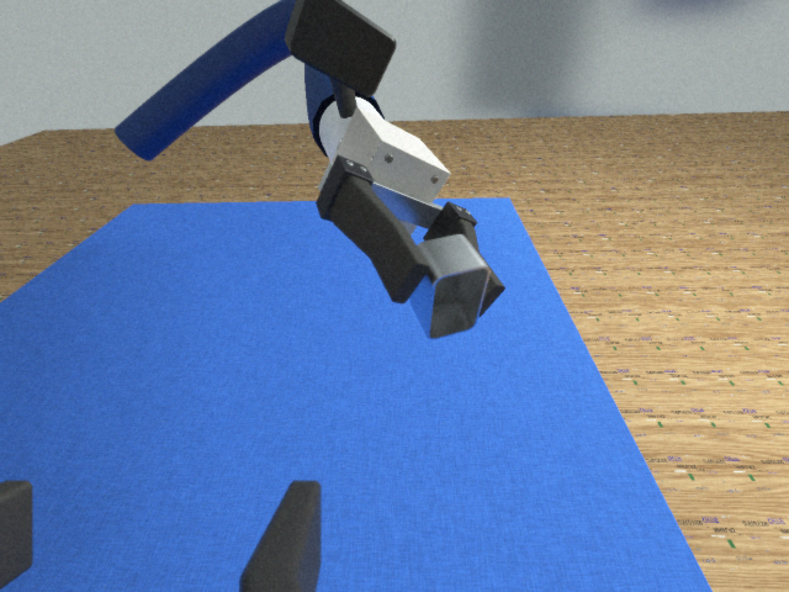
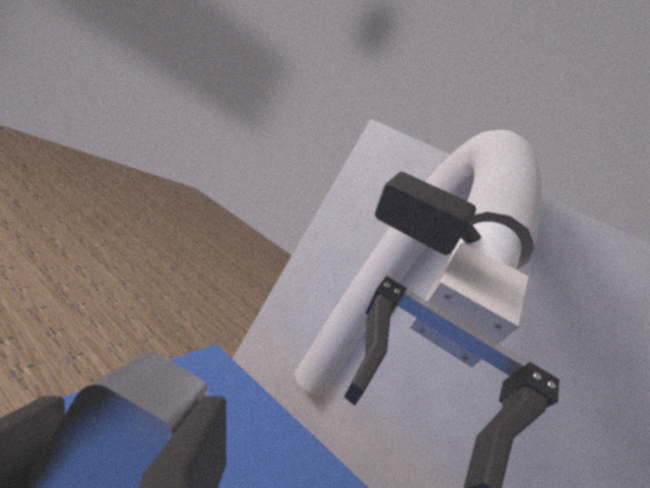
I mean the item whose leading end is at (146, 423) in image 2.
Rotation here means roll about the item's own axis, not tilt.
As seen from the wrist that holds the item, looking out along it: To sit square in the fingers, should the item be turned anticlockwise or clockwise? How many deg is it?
anticlockwise, 31°

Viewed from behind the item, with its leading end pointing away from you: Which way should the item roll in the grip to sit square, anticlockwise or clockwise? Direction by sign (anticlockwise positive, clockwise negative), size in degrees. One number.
31

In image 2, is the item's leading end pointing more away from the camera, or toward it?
away

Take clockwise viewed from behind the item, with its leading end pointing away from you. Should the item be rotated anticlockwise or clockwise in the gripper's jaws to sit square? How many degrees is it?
anticlockwise, 31°

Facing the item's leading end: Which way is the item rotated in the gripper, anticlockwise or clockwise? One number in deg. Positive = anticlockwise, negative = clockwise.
31
